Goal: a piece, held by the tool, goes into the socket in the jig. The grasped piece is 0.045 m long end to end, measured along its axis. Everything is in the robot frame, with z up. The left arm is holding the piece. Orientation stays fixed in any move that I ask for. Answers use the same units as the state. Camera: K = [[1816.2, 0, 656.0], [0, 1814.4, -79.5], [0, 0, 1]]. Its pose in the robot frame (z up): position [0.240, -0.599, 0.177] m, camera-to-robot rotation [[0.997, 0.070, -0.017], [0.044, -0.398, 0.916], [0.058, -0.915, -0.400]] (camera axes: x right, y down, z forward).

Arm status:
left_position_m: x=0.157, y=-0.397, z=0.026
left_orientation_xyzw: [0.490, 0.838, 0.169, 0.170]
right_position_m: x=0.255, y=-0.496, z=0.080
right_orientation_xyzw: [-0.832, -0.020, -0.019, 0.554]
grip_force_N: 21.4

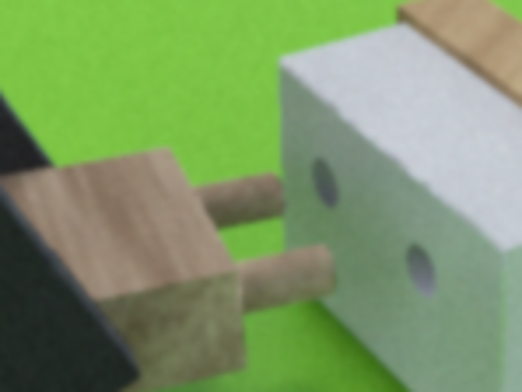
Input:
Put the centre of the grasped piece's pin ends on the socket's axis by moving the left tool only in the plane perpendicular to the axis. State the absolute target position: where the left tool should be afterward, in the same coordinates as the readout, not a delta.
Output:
x=0.157, y=-0.397, z=0.023
